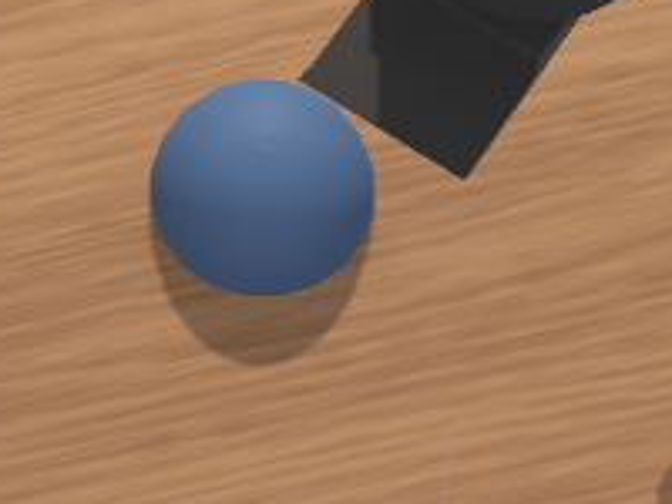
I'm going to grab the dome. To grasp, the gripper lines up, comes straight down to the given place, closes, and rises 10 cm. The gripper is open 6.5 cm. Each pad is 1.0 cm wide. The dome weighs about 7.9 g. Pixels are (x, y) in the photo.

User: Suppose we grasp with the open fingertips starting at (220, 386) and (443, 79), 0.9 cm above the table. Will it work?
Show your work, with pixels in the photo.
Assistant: Way in: clear.
The fingers overlap it by 0.6 cm from their tips.
They only catch its edge, so the first finger pushes it aside.
Answer: No
